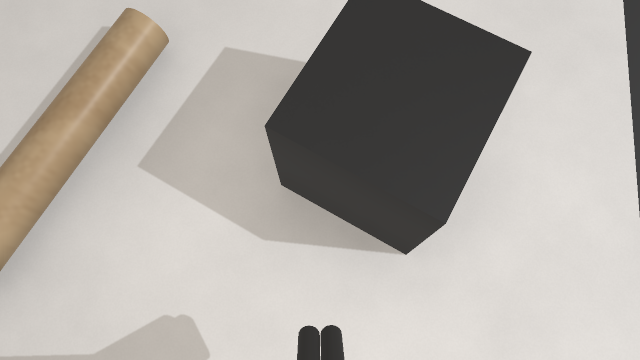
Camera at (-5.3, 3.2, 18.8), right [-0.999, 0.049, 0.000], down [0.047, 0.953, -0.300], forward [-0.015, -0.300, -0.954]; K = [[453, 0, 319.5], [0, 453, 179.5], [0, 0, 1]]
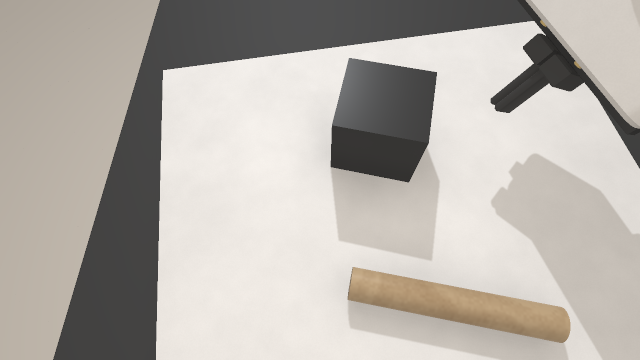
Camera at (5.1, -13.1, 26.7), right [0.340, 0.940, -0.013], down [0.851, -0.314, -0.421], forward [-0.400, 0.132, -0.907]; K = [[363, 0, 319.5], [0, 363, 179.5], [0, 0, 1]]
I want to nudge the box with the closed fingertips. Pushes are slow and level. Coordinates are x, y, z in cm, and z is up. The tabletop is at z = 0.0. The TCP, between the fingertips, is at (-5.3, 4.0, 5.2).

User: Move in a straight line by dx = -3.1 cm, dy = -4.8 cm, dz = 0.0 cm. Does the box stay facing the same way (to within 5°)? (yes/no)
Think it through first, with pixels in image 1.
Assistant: The push goes from (320, 350) to (410, 181).
In image 1, it goes mostly up.
The center of mass is at (387, 128). Projected to the push's height, it's at (396, 102).
The push's line passes right of the center of mass.
Pushing up, right of the center of mass, turns it counterclockwise.
Answer: no

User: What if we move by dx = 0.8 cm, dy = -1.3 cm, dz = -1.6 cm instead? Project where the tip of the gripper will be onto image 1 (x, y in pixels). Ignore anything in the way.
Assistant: (293, 305)

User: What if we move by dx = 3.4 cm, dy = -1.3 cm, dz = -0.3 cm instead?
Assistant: (204, 308)
